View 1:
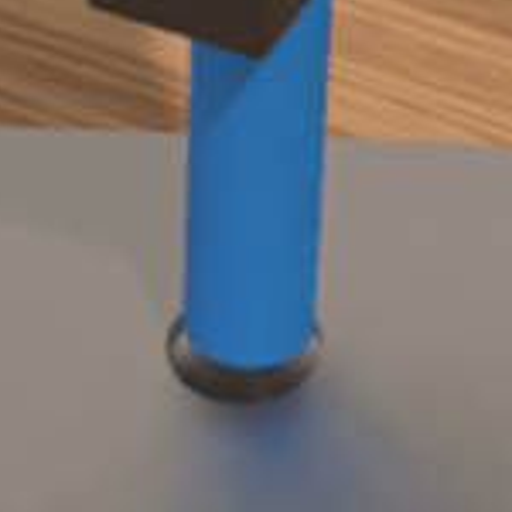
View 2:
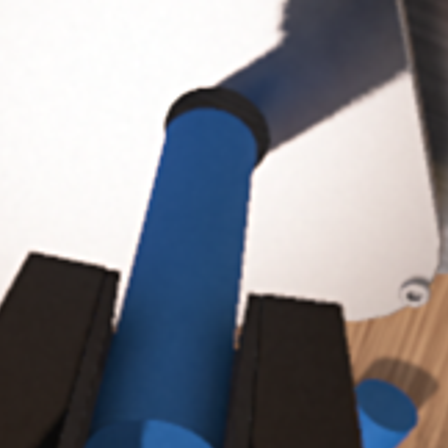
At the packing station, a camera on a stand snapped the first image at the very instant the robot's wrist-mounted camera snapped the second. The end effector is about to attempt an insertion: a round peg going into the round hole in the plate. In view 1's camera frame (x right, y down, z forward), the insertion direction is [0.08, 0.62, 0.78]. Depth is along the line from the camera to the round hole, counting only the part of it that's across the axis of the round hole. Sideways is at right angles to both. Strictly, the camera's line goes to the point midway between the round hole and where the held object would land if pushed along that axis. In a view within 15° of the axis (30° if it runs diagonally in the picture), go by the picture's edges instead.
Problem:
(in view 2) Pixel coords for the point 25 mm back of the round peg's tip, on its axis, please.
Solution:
(192,238)

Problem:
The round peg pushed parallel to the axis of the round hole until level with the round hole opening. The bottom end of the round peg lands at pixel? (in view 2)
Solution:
(215,138)

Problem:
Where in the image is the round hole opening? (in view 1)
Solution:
(244,344)

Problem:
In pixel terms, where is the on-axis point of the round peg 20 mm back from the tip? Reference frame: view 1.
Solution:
(254,176)

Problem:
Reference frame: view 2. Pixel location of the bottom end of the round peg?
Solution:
(208,149)

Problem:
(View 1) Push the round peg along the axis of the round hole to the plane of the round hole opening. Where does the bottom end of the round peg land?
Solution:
(250,346)

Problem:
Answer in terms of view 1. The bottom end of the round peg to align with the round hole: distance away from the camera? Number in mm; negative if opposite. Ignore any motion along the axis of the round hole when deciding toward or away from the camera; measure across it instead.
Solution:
0

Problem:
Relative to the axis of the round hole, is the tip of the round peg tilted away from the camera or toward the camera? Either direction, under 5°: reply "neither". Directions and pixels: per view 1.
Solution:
toward

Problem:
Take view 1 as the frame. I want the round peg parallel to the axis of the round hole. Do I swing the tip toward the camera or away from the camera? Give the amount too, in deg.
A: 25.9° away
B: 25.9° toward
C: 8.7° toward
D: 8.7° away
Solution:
D

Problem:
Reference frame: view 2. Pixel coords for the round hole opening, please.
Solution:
(215,134)

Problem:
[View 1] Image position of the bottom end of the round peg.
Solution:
(248,323)

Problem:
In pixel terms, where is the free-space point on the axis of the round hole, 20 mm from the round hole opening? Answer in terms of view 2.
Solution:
(179,195)

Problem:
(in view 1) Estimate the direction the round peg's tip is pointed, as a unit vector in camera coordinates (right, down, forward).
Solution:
[-0.01, 0.74, 0.67]

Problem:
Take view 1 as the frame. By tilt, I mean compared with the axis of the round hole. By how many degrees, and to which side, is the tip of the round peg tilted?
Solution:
5.5° to the left

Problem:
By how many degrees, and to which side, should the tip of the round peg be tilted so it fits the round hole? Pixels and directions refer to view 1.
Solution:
5.5° to the right
